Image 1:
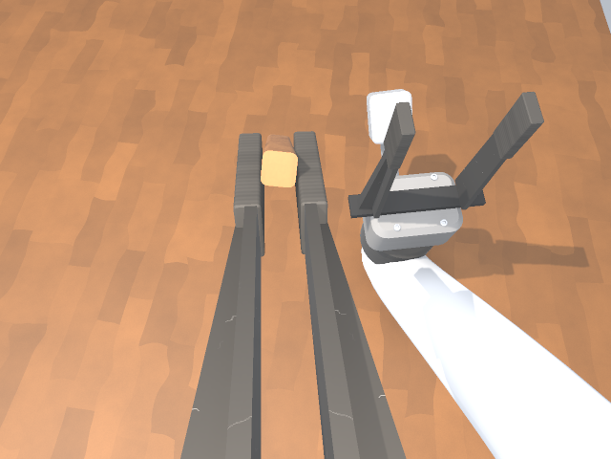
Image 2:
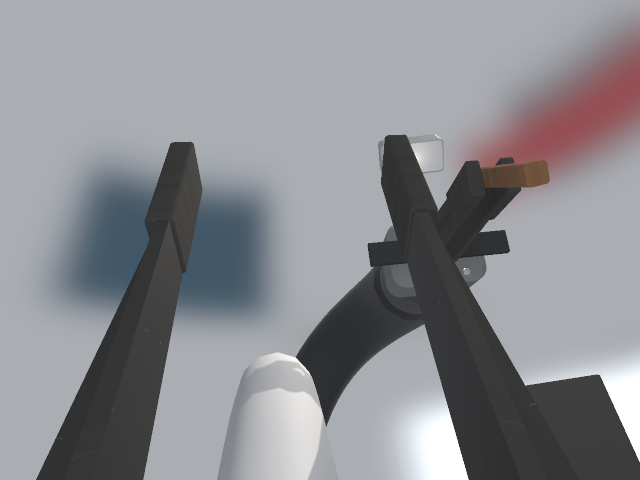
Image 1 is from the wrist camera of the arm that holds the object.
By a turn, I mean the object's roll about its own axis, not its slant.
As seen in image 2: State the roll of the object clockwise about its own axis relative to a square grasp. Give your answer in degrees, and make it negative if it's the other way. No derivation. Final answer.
-8

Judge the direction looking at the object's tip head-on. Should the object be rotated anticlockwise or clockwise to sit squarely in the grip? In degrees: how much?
8° clockwise

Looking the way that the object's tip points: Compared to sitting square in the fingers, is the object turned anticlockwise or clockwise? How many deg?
8° clockwise
